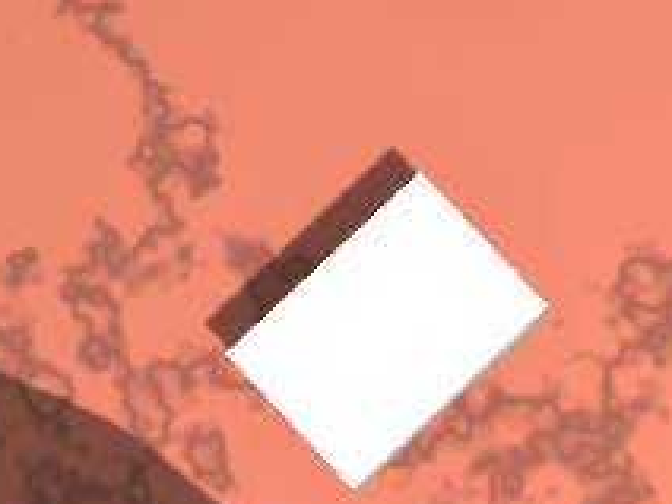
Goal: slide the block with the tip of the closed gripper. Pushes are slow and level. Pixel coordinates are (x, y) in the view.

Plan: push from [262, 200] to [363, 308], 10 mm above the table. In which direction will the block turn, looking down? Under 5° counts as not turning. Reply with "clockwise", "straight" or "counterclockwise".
straight
